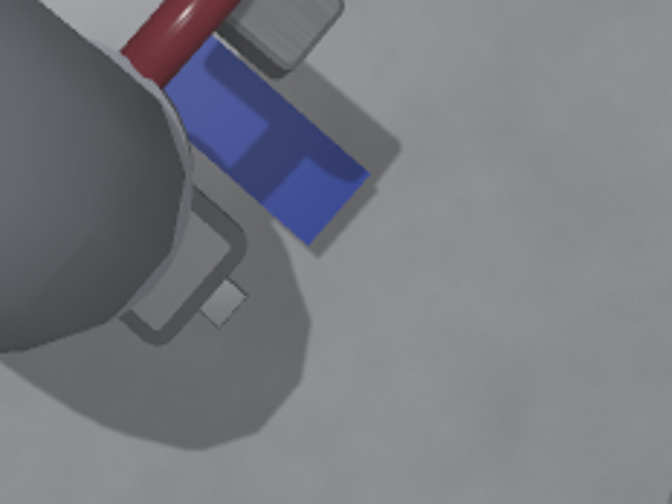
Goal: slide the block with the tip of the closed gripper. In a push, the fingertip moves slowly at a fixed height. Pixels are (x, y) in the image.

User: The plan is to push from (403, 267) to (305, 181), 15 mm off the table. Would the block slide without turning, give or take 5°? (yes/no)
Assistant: yes
